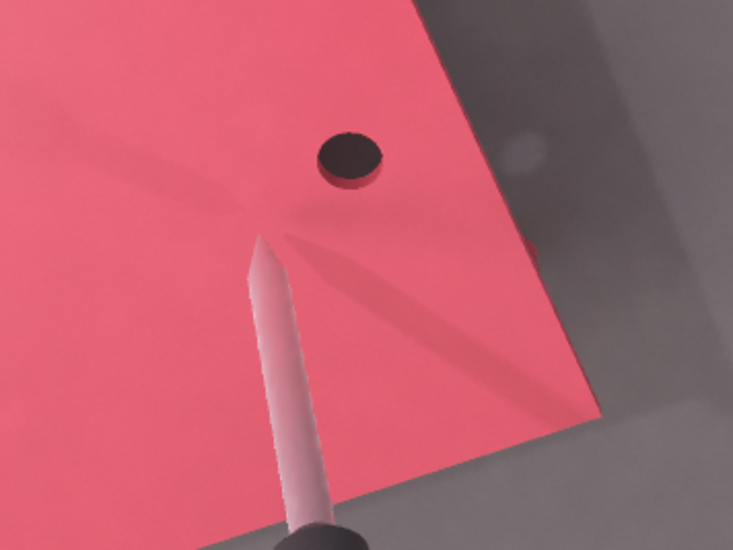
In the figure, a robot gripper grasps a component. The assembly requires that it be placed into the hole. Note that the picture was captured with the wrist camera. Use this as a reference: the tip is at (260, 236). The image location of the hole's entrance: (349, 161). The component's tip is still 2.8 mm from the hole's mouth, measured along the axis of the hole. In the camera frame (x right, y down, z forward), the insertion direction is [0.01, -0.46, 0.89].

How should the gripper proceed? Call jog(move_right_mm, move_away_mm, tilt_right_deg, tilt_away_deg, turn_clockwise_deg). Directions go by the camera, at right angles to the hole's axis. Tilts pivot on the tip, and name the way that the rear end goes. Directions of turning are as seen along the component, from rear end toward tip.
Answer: jog(7.7, -7.1, -11, -8, 0)
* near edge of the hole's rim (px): (352, 132)
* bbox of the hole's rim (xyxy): [316, 132, 383, 189]
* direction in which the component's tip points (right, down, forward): [-0.17, -0.59, 0.79]
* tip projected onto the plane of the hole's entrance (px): (262, 220)
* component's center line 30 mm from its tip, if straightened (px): (237, 448)
